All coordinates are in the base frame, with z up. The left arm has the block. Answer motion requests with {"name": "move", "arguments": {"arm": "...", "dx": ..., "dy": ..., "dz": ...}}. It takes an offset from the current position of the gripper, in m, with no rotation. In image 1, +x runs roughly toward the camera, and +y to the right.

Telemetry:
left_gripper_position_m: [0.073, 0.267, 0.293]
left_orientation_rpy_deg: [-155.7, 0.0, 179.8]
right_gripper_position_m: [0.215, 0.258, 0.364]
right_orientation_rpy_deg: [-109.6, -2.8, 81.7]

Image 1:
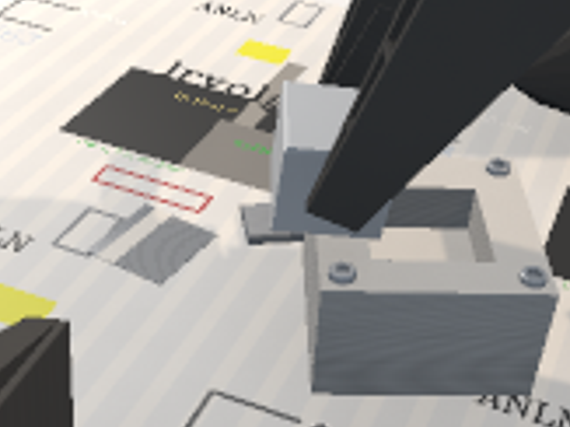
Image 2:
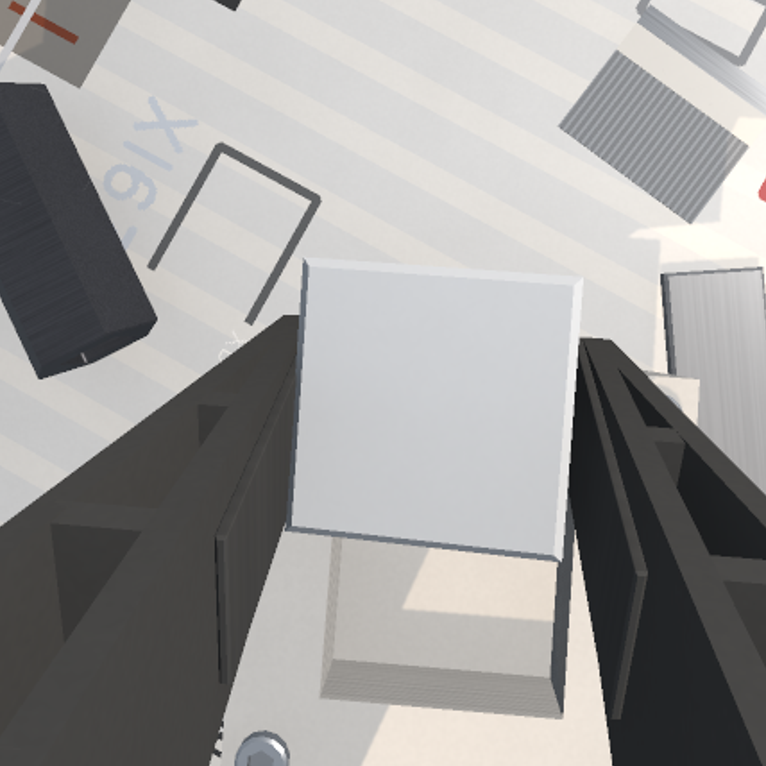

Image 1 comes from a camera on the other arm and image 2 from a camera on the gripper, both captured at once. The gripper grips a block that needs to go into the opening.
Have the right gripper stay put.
{"name": "move", "arguments": {"arm": "right", "dx": 0.000, "dy": 0.000, "dz": 0.000}}
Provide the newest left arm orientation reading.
[-155.7, 0.0, 179.8]
